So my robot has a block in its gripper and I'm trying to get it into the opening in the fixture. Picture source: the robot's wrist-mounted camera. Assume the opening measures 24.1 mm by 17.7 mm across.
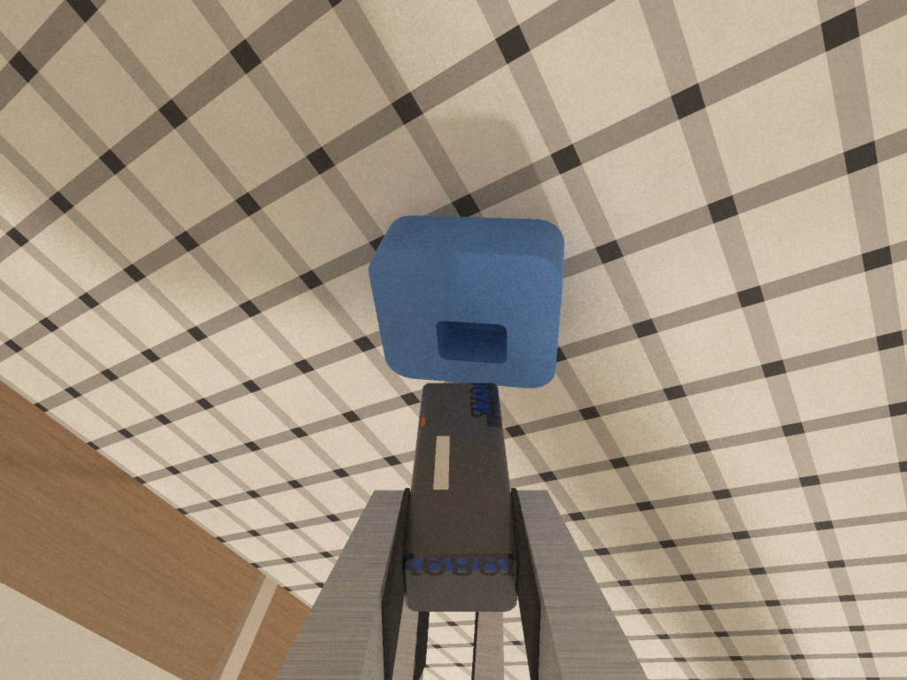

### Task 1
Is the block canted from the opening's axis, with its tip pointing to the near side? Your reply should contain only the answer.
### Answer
No
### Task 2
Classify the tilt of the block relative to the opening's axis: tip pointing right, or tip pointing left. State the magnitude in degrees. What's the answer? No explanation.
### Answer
Left, 7°
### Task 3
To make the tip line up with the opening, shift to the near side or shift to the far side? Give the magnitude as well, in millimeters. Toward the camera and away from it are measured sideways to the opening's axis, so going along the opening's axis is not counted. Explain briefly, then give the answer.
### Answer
Tip at (460,405), opening at (471,342)
Gap along the axis ≈ 24.5 mm
Pushed straight in, it lands at (472,353)
Its miss has a component of 10.4 px to the far side
Scale that way ≈ 2.15 px/mm
Offset = 10.4 / 2.15 = 4.8 mm
So: Near side, 4.8 mm
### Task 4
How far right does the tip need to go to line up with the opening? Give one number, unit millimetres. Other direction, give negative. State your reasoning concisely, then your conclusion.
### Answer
Tip at (460,405), opening at (471,342)
Gap along the axis ≈ 24.5 mm
Pushed straight in, it lands at (472,353)
Its miss has a component of 2.9 px right
Scale that way ≈ 2.9 px/mm
Offset = 2.9 / 2.9 = 1.0 mm
So: -1.0
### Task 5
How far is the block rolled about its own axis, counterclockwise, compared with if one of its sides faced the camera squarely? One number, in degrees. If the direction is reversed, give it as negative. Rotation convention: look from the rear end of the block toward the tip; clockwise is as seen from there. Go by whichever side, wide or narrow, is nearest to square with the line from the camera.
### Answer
0
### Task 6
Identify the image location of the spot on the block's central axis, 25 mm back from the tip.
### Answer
(460,455)
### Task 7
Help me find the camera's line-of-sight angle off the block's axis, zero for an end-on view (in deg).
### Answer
33°
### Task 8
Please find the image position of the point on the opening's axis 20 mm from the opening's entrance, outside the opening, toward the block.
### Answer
(462,383)
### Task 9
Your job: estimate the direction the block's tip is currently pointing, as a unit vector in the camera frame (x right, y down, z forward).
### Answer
[0.01, -0.44, 0.90]
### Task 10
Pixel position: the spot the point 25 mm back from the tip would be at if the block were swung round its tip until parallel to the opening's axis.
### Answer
(445,470)
